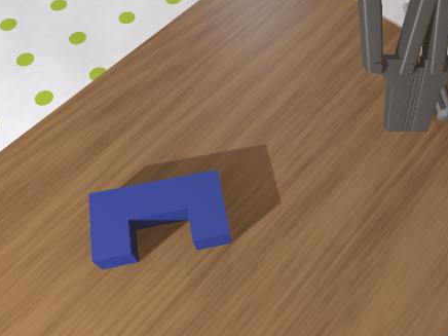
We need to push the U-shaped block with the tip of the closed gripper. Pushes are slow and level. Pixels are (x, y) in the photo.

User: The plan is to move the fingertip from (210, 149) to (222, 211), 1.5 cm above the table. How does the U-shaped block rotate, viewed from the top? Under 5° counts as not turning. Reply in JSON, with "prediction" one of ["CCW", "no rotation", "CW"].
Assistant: {"prediction": "CW"}
